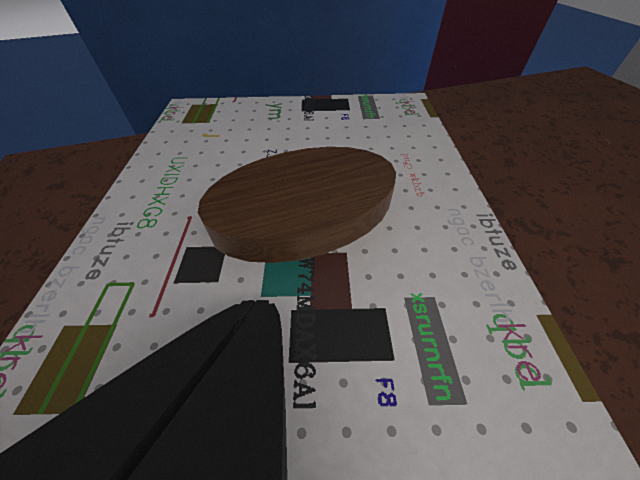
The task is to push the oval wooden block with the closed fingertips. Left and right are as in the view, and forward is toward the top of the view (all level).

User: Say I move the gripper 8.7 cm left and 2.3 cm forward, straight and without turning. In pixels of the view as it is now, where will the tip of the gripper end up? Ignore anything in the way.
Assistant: (110, 275)

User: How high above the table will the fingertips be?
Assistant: 1.2 cm

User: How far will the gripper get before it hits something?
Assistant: All the way
